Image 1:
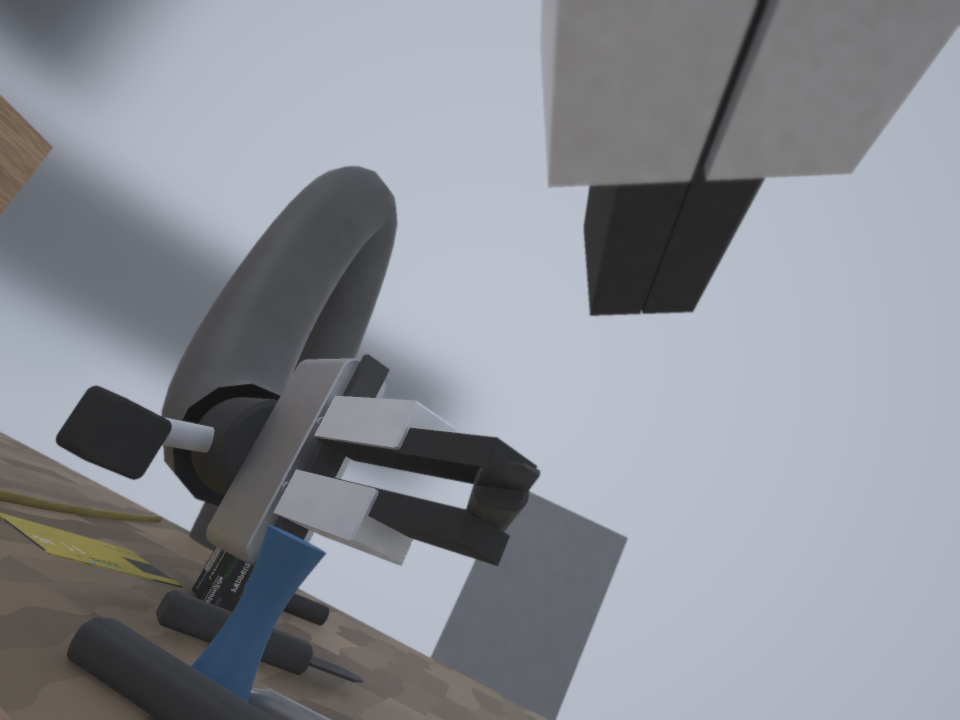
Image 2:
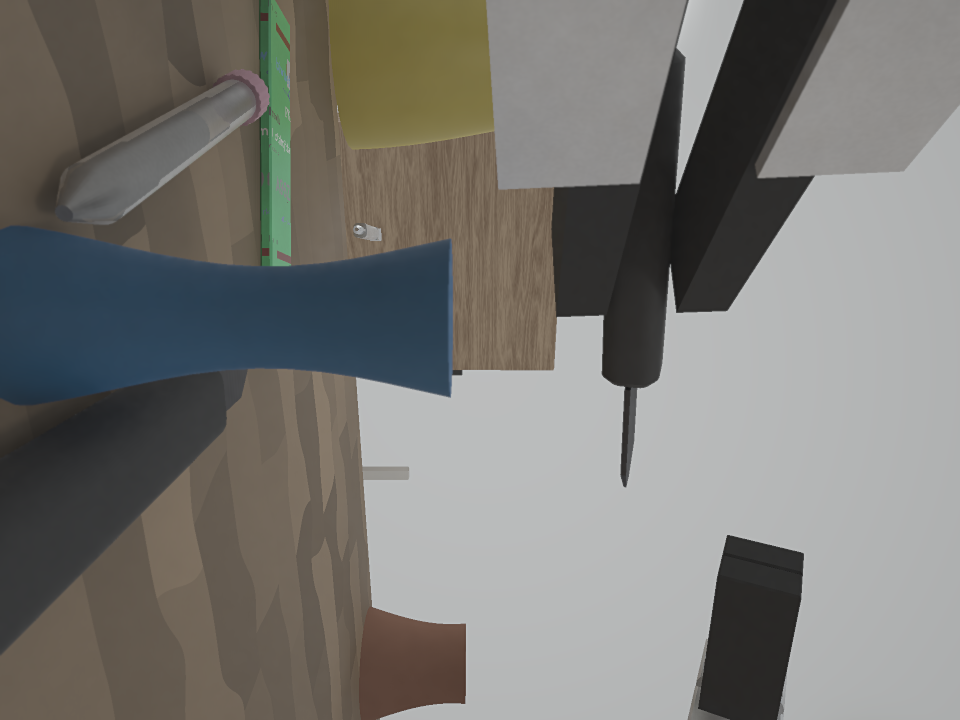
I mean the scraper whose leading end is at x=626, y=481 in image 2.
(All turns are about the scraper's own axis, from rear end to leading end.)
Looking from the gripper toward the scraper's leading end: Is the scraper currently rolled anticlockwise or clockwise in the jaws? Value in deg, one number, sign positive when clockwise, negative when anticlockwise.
16.7

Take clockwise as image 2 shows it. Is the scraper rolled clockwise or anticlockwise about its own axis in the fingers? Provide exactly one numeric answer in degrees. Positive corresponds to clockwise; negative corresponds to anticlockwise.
16.7
